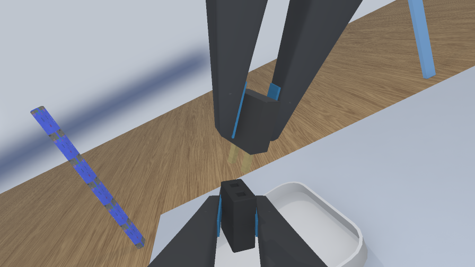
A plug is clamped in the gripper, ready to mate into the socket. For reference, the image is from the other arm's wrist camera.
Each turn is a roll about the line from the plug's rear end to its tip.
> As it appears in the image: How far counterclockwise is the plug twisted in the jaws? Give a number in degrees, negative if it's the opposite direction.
22

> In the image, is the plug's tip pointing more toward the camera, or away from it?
Away

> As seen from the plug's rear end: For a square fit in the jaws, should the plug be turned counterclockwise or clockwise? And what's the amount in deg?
Clockwise, 22°
